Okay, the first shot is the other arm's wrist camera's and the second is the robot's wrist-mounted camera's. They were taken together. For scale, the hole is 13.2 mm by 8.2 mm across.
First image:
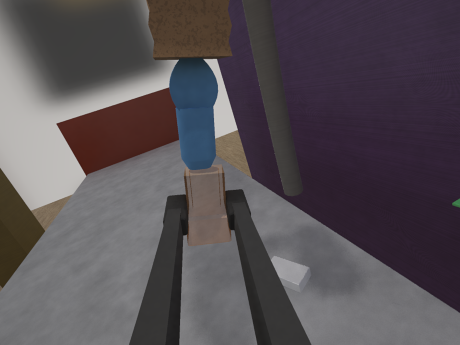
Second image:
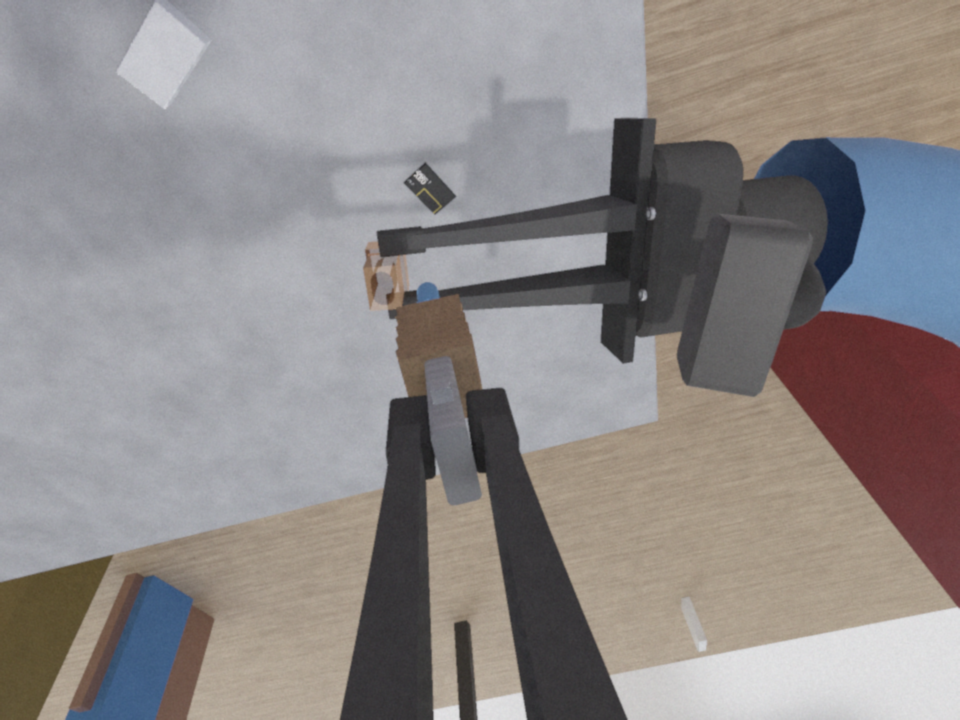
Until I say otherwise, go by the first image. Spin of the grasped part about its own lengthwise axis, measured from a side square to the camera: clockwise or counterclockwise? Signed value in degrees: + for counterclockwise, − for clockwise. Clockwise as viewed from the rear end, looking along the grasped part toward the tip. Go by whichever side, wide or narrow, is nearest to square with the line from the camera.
6
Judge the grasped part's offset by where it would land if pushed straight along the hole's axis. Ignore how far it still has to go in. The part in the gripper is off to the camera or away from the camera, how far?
To the camera, 17.0 mm.
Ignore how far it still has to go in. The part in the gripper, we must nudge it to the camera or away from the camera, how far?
Away from the camera, 17.0 mm.
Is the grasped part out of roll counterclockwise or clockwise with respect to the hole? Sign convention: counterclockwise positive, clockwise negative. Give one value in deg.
7
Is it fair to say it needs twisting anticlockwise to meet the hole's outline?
No
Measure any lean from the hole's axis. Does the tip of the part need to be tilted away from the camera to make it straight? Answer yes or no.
no
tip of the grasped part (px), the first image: (199, 166)
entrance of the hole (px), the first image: (203, 169)
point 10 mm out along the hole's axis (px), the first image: (202, 147)
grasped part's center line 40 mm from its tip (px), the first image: (189, 43)
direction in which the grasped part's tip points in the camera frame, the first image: [0.03, 0.92, 0.40]
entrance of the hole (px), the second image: (382, 288)
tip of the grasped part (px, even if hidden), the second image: (428, 294)
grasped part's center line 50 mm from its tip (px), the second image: (438, 354)
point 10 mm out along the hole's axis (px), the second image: (380, 297)
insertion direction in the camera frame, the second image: [-0.09, -0.45, 0.89]
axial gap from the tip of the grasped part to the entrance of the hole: 7.1 mm
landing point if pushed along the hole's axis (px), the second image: (428, 288)
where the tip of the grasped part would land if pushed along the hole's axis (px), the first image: (201, 184)
